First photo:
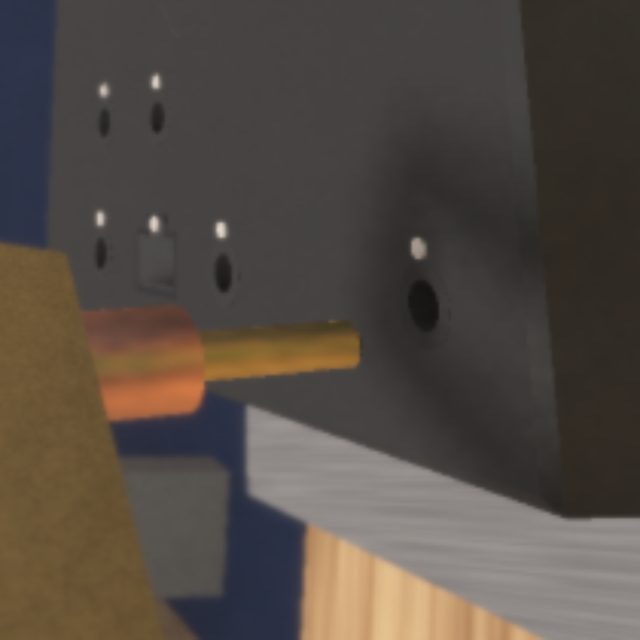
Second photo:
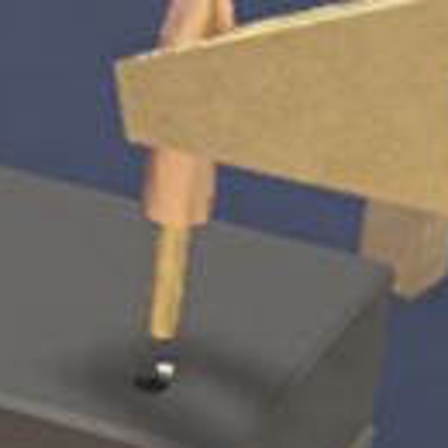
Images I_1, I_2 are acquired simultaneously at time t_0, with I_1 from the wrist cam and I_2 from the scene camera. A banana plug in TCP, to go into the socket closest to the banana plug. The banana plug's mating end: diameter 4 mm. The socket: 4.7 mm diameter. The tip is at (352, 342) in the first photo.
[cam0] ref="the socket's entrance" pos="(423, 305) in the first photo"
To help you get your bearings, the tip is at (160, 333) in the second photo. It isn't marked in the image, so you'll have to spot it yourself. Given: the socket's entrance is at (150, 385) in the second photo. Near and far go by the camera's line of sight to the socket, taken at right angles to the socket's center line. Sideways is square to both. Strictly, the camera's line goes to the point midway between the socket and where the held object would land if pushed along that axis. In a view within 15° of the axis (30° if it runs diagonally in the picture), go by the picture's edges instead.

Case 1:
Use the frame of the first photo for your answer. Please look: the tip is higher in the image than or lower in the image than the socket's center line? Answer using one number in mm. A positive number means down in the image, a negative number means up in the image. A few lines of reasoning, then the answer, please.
Tip at (352, 342), socket at (423, 305)
Gap along the axis ≈ 9.3 mm
Pushed straight in, it lands at (437, 345)
Its miss has a component of 39.8 px down in the image
Scale that way ≈ 11.52 px/mm
Offset = 39.8 / 11.52 = 3.5 mm
Answer: 3.5
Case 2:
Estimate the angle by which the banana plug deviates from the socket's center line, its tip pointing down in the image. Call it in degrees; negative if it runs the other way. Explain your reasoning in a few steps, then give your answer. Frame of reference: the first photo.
Tip at (352, 342)
20 mm back along its center line: (160, 359)
If it were straight, that would be at (156, 336)
The difference has a component of 22.6 px down in the image
At about 12.6 px/mm, that's 22.6 / 12.6 = 1.8 mm
Its tail end leans asin(1.8 / 20) = 5° that way, so its tip points up in the image
Answer: -5
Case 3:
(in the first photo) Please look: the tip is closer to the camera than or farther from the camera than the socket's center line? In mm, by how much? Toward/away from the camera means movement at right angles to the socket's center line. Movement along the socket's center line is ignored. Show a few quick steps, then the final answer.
The first photo: tip at (352, 342), socket at (423, 305)
The second photo: tip at (160, 333), socket at (150, 385)
Let g be the gap along the axis, d the offset away from the first photo's camera, and s the offset downward in the first photo
s ≈ 3.5 mm
In the first photo it looks 6.7 mm out along the axis: 0.81 g + 0.59 d - 0.01 s = 6.7
In the second photo it looks 0.5 mm across the axis (right is positive): -0.97 d - 0.24 s = 0.5
Solving: g = 9.3 mm, d = -1.4 mm
Answer: closer, 1.4 mm
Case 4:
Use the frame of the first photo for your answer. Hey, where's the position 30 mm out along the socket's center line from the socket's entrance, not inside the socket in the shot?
(142, 293)
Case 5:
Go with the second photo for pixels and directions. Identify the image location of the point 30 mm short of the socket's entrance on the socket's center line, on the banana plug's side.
(176, 173)
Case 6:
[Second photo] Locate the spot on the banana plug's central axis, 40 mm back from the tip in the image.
(196, 48)
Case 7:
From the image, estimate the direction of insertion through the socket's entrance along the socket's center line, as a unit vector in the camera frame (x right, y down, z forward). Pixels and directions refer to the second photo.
[-0.09, 0.91, 0.40]
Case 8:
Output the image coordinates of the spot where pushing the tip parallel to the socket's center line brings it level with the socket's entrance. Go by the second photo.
(153, 397)
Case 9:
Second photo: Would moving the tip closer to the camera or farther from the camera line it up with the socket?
farther
